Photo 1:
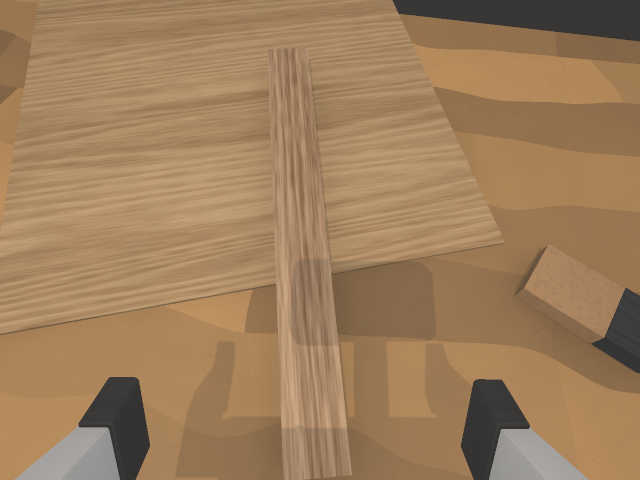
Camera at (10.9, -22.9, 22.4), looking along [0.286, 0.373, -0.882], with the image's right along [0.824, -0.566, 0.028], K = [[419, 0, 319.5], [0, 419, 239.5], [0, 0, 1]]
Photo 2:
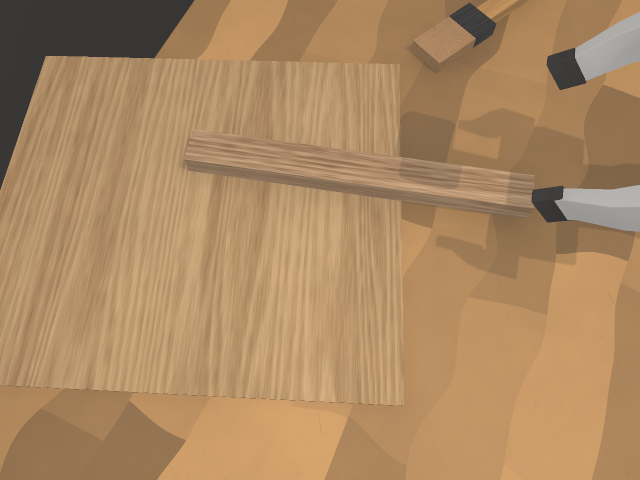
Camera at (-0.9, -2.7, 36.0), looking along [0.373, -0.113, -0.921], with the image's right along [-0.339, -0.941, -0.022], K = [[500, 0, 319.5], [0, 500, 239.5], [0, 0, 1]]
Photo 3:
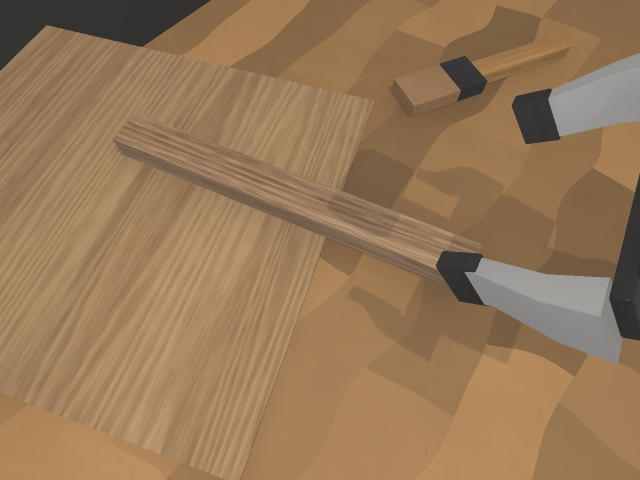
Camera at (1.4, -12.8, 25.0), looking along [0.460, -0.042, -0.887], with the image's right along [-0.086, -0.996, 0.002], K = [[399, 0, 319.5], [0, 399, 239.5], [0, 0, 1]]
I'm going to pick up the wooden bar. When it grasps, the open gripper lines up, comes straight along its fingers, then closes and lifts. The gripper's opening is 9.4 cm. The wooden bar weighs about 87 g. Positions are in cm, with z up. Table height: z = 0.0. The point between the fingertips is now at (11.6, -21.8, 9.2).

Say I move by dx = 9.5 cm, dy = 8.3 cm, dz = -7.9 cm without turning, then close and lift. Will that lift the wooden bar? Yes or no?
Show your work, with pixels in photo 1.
Open fingertips: (283, 207) and (439, 209)
Their height above the table: 1.2 cm
Way in: a finger hits the wooden bar at (274, 243).
Answer: No

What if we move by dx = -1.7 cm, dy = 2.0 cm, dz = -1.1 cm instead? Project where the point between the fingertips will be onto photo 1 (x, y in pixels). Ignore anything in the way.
(228, 393)

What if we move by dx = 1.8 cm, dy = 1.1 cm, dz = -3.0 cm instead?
(329, 366)
